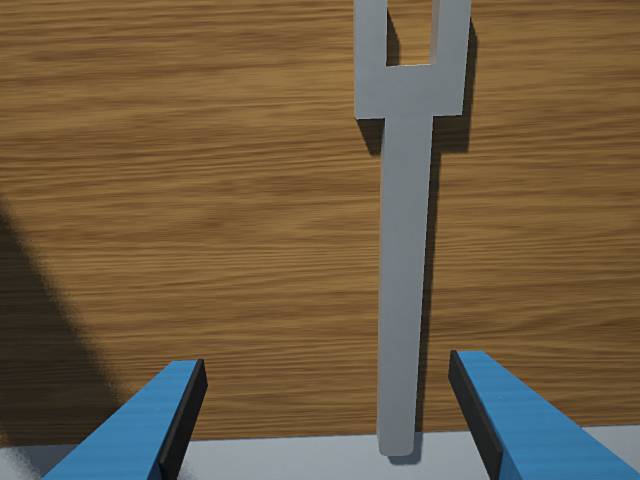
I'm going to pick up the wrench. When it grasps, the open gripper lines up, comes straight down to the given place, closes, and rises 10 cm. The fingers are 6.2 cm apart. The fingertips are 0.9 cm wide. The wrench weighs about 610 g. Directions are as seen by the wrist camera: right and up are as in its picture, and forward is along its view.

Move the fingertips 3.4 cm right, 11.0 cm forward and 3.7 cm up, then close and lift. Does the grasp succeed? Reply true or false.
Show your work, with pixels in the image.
Open fingertips: [329, 233] and [451, 229]
Their height above the table: 0.6 cm
Way in: clear.
The fingers overlap it by 0.6 cm from their tips.
Width at the pads: 2.1 cm
Once gripped, the pads press on it head-on.
Weight: about 610 g
Center of mass: [401, 248], 1.0 cm horizontally from the middle of where it's gripped
The pads can hold that.
Answer: true
